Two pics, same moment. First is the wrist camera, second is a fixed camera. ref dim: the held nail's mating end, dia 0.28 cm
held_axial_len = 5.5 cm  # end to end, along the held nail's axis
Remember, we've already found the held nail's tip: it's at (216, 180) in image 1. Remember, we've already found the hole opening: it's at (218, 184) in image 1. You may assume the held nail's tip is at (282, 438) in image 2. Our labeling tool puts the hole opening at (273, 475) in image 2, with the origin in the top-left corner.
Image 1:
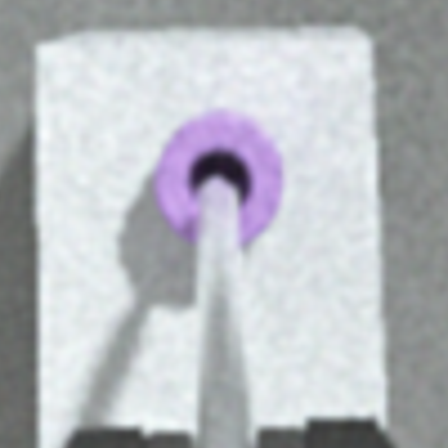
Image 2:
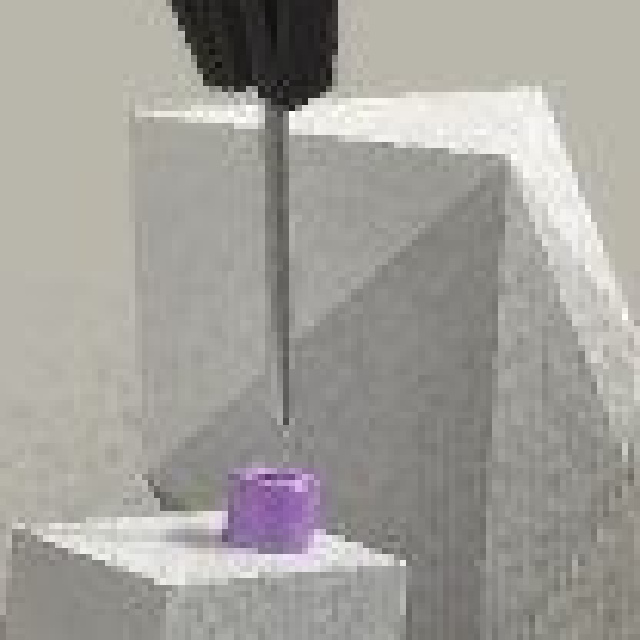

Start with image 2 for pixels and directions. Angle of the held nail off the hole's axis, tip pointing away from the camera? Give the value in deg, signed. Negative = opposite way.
10

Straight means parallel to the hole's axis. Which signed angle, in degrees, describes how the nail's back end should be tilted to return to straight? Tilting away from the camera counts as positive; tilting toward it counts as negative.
+10°

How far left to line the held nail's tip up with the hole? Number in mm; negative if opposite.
0.5

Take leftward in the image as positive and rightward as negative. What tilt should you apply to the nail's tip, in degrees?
7°

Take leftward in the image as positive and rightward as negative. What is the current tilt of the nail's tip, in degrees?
-7°
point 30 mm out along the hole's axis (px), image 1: (194, 256)
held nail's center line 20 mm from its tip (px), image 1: (220, 296)
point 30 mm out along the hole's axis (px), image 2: (302, 195)
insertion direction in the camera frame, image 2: [-0.08, 0.97, 0.25]
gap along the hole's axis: 4.0 mm
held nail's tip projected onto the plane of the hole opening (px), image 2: (278, 474)
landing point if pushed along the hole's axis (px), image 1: (218, 173)
